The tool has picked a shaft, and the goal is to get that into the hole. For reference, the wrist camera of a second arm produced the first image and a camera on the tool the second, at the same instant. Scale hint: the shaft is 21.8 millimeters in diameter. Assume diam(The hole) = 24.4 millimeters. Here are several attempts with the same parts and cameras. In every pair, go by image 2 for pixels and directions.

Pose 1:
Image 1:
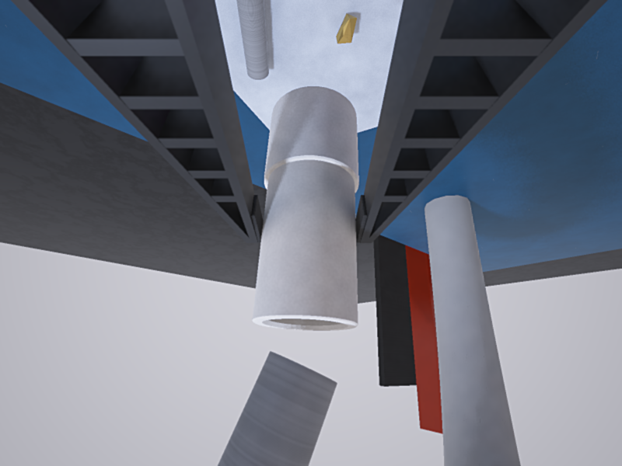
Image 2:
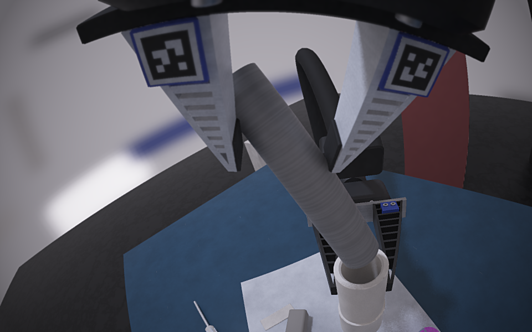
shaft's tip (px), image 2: [360, 252]
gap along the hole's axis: 12.1 mm

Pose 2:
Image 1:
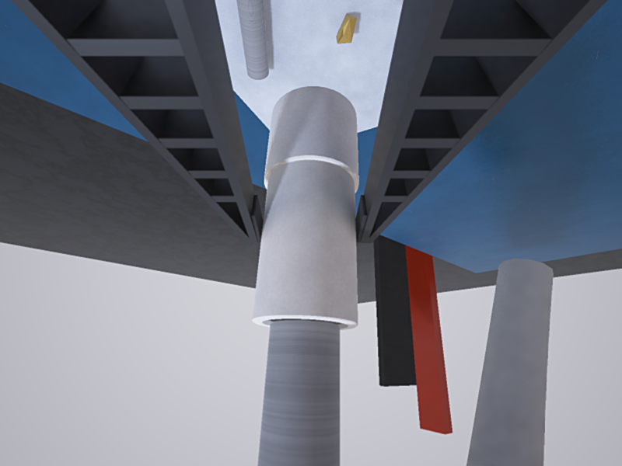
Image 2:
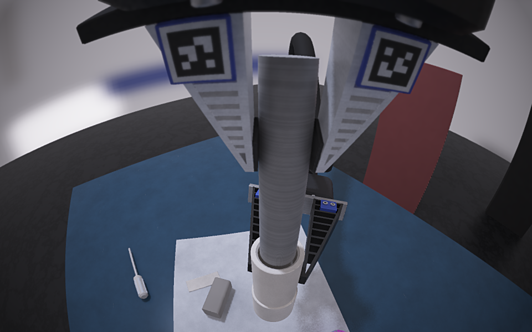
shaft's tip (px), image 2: [277, 251]
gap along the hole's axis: 0.1 mm

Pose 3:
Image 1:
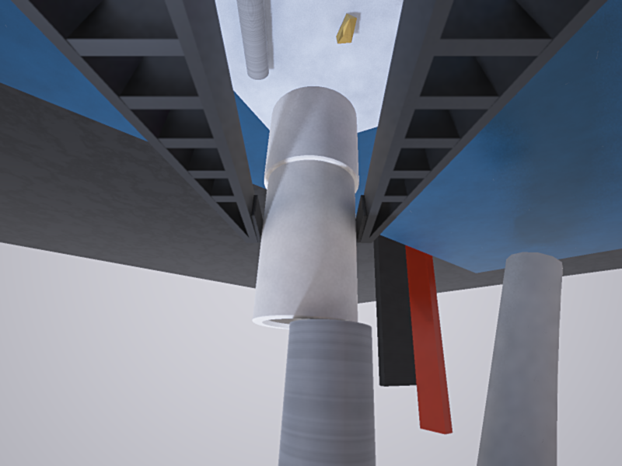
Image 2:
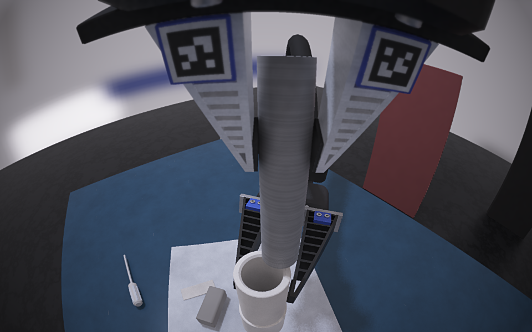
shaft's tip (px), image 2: [279, 254]
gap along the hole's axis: 1.8 mm
